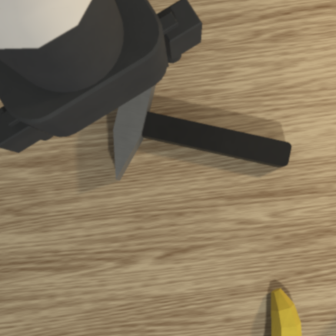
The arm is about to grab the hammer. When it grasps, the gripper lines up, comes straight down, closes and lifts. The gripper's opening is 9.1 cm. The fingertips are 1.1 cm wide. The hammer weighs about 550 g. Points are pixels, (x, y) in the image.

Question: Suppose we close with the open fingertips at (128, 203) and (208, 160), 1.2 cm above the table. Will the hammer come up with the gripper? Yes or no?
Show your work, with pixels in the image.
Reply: Way in: a finger hits the hammer at (216, 151).
Answer: No
